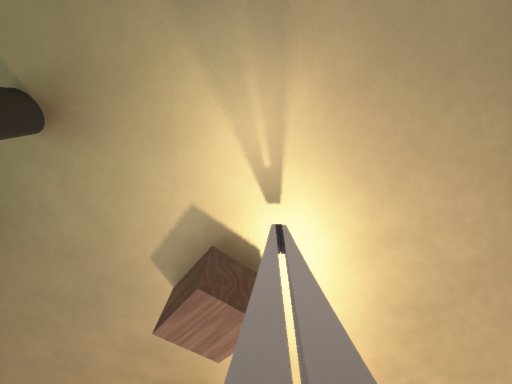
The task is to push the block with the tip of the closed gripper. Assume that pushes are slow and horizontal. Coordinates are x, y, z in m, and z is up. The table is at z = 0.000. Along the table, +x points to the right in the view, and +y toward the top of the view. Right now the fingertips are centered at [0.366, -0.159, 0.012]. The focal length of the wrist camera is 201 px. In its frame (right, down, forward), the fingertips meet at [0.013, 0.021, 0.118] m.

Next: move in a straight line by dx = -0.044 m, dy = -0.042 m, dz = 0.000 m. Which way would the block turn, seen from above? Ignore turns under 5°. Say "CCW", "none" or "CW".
CCW
